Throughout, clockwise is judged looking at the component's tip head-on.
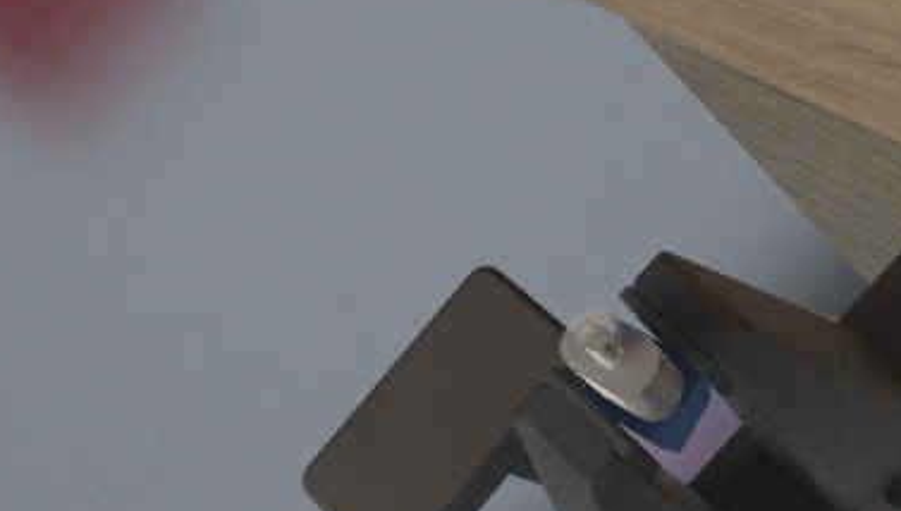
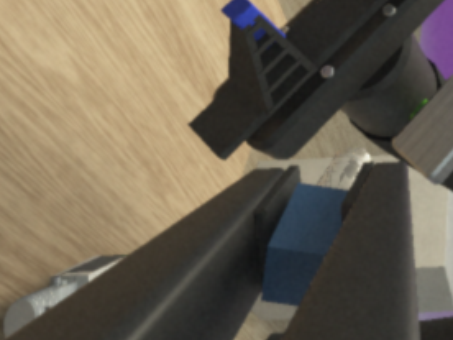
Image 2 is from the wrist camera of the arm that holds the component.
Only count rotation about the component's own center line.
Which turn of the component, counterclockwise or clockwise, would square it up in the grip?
clockwise

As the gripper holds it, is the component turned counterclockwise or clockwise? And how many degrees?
13 degrees counterclockwise
